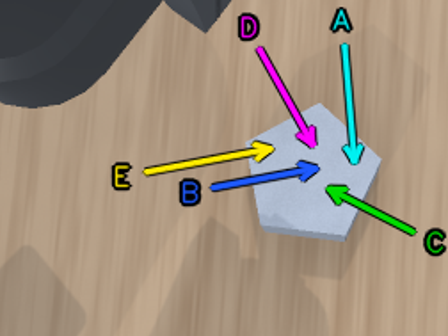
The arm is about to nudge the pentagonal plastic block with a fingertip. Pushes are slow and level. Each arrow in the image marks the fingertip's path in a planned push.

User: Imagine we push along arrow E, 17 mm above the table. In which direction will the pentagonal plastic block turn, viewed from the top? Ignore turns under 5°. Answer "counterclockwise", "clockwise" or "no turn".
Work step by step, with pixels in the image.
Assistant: The push goes from [146, 171] to [270, 148].
In the image, it goes mostly right.
The center of mass is at [311, 177].
The push's line passes above the center of mass.
Pushing right, above the center of mass, turns it clockwise.
Answer: clockwise
